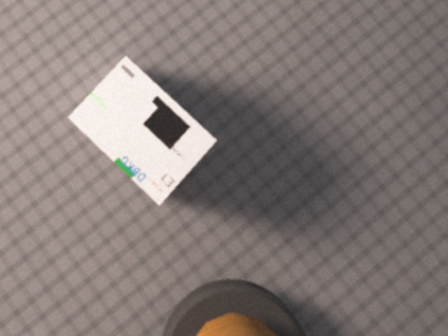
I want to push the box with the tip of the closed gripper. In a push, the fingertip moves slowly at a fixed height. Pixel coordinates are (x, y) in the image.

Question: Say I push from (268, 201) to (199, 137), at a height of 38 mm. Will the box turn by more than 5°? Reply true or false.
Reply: true
